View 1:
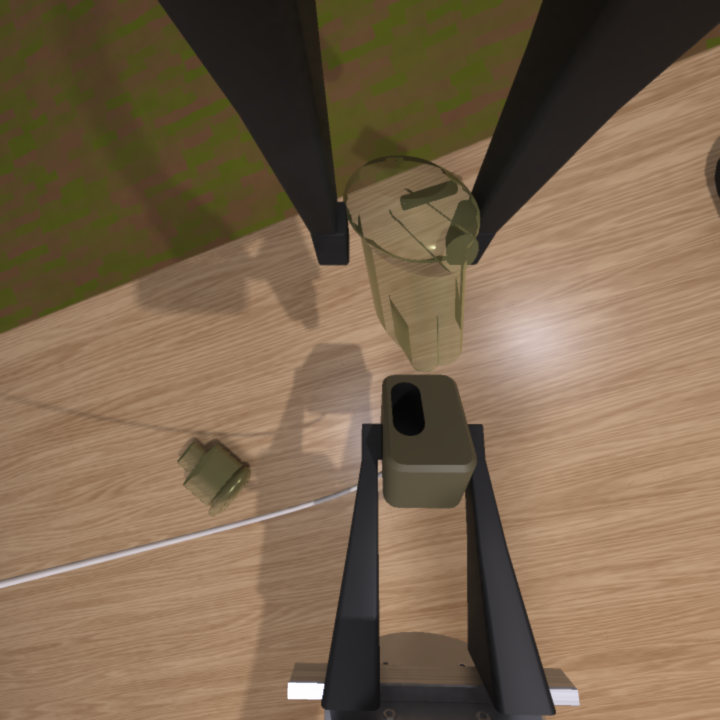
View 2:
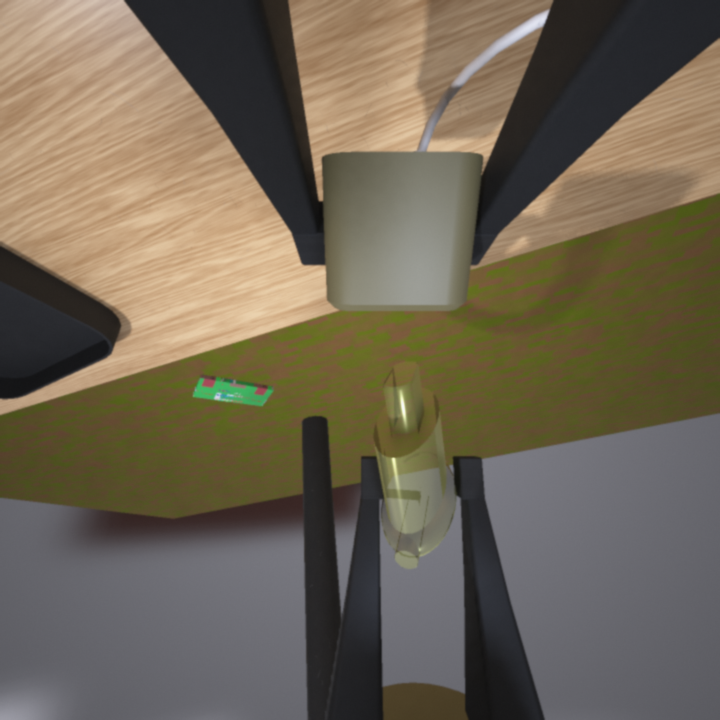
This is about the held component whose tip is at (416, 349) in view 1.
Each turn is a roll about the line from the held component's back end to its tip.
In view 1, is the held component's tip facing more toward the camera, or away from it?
away

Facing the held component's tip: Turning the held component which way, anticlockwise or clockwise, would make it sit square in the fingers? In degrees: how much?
anticlockwise, 18 degrees
